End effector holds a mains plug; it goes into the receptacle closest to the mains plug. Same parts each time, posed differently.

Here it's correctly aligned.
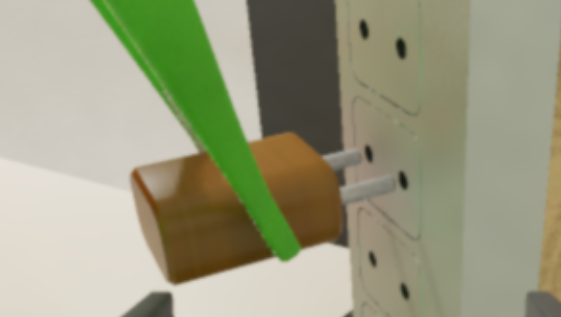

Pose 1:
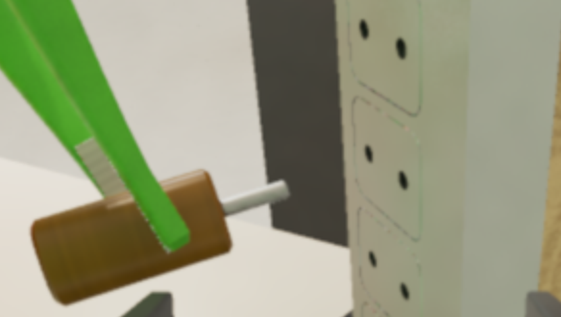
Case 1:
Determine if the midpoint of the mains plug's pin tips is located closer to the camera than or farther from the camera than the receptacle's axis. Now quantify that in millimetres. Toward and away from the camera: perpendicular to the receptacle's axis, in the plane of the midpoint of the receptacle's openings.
Farther, 7.8 mm

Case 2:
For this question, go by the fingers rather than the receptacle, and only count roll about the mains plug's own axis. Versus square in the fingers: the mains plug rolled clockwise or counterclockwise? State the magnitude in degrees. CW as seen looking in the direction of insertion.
Counterclockwise, 0.5 degrees

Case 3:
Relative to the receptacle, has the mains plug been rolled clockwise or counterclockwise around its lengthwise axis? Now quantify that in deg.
Counterclockwise, 28.2 degrees

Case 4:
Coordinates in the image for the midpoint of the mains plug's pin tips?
(282, 190)

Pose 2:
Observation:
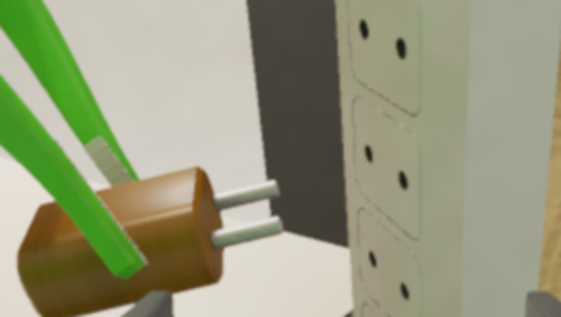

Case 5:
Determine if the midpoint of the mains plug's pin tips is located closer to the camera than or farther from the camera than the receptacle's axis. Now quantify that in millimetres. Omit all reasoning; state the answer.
Closer, 2.9 mm

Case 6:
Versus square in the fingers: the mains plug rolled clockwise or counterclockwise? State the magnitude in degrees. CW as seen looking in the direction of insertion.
Clockwise, 22.4 degrees

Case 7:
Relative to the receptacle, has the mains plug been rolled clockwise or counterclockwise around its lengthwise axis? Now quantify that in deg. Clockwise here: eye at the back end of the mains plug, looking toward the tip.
Counterclockwise, 1.1 degrees

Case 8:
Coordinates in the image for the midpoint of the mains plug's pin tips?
(279, 205)
